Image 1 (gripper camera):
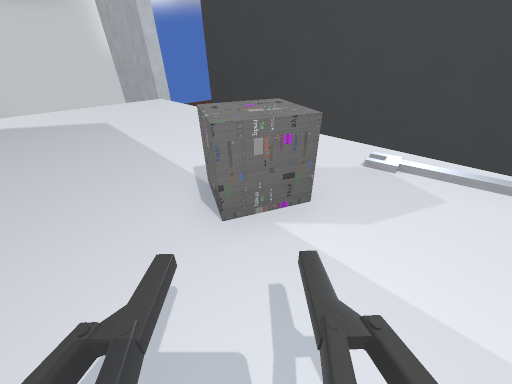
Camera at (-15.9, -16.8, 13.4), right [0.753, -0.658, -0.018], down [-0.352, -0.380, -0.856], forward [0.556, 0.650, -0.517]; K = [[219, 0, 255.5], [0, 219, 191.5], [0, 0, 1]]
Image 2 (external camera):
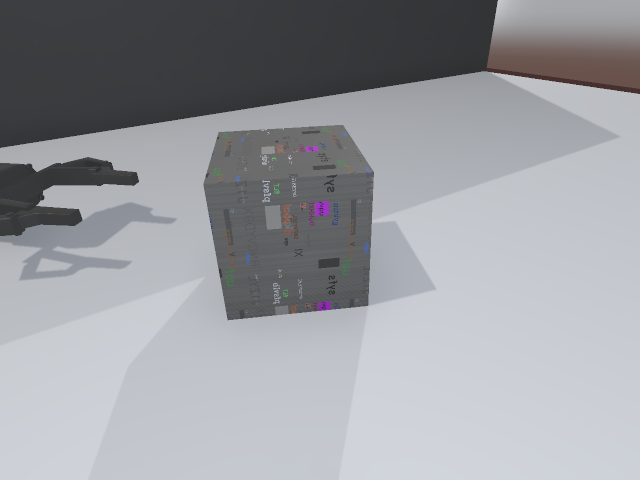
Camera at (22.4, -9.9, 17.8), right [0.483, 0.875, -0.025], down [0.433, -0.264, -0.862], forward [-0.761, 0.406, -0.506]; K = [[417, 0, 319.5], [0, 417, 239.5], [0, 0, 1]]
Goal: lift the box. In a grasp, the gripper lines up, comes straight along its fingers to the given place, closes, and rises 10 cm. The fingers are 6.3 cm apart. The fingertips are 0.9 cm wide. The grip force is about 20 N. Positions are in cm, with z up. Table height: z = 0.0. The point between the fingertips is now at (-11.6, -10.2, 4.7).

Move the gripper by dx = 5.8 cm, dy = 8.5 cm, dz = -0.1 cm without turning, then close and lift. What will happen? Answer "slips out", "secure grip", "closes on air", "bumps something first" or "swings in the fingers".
slips out

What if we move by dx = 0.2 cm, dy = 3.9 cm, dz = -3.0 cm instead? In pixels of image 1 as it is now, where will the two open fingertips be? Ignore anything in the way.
(164, 255) and (253, 253)

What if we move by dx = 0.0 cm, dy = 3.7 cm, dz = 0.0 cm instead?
(150, 225) and (251, 223)

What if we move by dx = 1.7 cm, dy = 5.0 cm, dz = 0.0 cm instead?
(168, 206) and (258, 203)

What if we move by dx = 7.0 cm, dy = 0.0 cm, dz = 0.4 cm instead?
(272, 201) and (365, 199)
